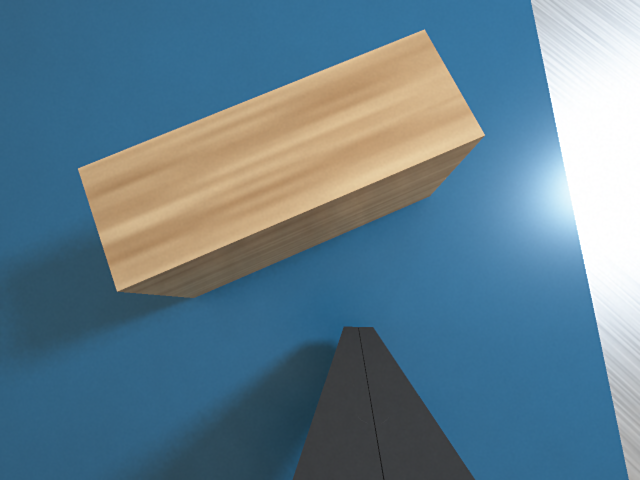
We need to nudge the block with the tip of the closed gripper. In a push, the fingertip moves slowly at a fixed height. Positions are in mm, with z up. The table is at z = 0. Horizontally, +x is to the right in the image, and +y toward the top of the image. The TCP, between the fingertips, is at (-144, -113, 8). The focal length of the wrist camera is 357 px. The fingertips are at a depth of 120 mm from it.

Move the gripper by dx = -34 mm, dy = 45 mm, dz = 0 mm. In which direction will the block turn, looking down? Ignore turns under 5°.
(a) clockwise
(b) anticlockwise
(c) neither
a
